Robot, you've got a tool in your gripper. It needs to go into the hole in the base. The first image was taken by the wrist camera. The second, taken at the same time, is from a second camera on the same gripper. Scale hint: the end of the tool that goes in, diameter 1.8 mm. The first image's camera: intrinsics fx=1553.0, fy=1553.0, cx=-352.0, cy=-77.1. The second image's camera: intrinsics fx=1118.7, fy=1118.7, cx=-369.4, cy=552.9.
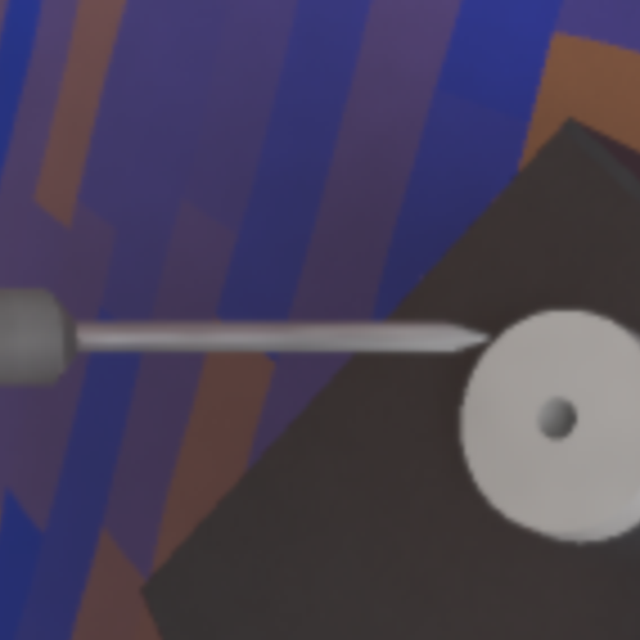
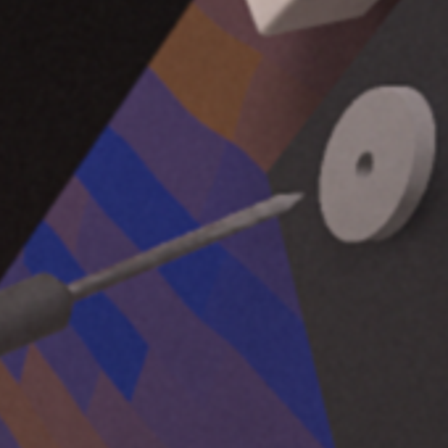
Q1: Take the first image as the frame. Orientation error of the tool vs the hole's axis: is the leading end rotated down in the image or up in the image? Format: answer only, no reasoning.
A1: up

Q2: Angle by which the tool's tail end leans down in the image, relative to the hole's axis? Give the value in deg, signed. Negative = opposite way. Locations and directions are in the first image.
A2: 22
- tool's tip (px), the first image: [487, 337]

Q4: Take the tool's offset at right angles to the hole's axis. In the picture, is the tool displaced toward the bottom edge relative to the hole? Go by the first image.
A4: No

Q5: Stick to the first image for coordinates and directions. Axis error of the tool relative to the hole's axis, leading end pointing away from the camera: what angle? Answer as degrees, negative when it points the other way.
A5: -11

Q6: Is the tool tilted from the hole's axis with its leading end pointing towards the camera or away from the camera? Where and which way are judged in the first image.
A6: towards
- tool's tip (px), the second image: [303, 194]
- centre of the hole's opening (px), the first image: [556, 418]

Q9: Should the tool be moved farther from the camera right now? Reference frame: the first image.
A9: No

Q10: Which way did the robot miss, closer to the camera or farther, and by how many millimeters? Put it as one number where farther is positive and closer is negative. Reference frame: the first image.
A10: +4.4 mm
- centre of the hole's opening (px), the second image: [364, 166]
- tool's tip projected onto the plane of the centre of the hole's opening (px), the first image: [518, 350]
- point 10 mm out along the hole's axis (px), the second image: [259, 166]
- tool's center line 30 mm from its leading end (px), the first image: [39, 336]
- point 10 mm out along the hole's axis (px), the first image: [439, 368]
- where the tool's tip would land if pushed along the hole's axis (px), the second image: [330, 194]
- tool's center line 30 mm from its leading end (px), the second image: [46, 303]
